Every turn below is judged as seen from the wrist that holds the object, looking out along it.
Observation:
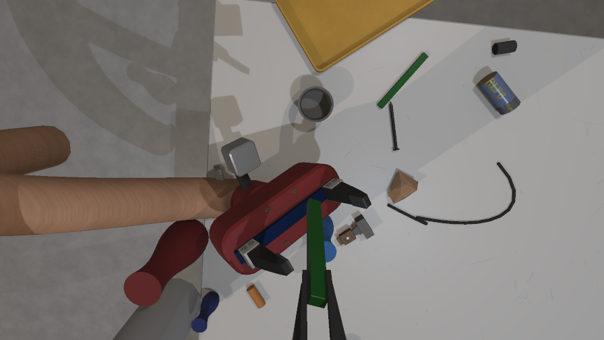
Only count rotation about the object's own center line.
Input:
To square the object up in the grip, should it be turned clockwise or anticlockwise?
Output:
Anticlockwise
